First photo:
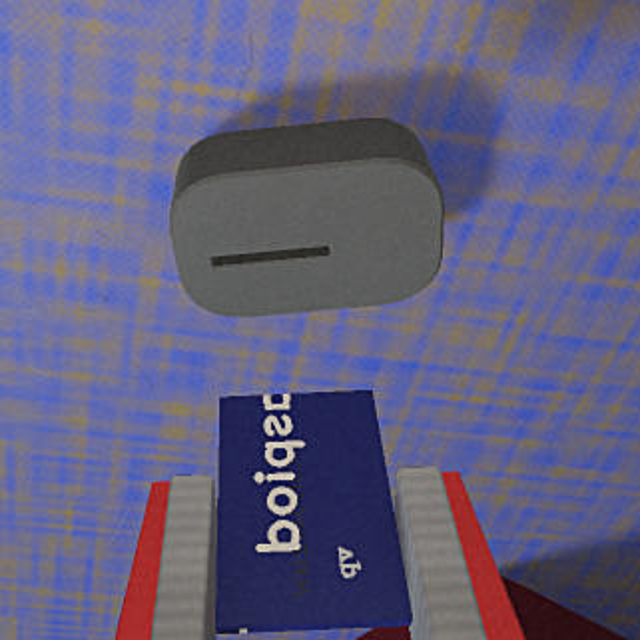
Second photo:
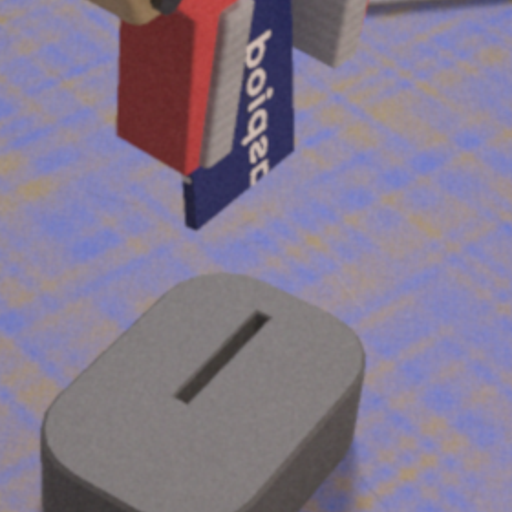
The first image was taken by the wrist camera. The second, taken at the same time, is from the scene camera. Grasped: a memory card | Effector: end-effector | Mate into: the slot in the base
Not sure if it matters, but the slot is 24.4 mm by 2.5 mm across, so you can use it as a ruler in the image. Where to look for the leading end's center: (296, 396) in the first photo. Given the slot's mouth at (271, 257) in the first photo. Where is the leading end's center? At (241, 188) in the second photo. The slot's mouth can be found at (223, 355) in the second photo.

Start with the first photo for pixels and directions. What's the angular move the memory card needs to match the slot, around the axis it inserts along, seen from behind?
3.5 degrees counterclockwise

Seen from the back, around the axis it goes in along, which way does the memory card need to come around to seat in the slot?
Counterclockwise
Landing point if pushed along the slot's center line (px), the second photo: (224, 371)
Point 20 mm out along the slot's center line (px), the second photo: (231, 264)

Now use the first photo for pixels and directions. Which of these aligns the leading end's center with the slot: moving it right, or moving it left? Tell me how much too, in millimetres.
Left, 2.8 mm

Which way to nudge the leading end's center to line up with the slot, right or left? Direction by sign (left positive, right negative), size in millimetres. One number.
2.8
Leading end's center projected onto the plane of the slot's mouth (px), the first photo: (284, 247)
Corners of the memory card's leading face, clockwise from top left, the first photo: (219, 396), (372, 388), (371, 396), (220, 403)
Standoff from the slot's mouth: 38.3 mm

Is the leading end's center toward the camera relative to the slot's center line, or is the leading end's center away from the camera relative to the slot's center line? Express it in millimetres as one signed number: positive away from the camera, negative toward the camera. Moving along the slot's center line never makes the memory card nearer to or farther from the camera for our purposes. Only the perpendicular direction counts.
-2.4

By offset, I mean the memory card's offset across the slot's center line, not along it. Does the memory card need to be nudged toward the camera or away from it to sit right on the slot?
Away from it
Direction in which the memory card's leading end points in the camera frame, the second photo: [0.08, 0.76, 0.64]
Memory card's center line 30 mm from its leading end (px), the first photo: (312, 609)
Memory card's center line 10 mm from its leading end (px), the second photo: (238, 131)

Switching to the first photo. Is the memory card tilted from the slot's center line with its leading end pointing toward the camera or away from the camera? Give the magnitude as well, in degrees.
Toward, 7.3°

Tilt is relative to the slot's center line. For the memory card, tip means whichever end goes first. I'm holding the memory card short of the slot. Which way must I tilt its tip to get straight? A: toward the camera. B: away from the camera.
B
